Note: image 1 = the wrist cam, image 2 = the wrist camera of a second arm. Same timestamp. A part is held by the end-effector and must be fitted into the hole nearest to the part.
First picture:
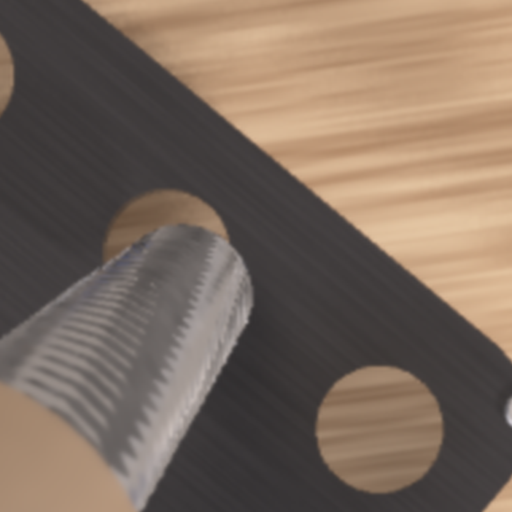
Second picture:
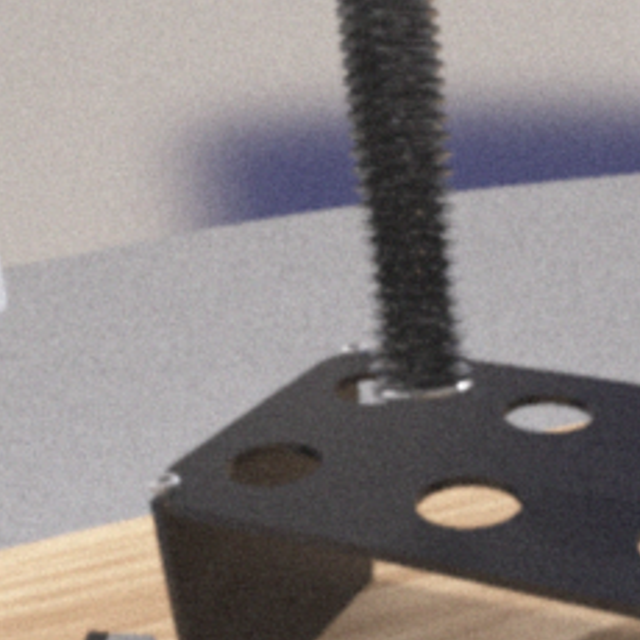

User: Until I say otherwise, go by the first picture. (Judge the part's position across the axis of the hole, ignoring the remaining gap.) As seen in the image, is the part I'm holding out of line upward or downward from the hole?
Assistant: downward
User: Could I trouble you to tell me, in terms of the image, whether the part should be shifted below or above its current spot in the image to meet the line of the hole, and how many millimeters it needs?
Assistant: Above, 7.8 mm
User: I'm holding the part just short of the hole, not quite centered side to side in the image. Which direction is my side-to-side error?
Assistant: Rightward.
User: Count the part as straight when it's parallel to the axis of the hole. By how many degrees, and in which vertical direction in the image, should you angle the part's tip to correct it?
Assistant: 16° down
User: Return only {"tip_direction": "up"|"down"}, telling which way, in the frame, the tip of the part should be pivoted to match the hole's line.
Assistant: {"tip_direction": "down"}
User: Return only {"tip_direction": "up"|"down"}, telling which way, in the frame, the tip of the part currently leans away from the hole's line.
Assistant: {"tip_direction": "up"}
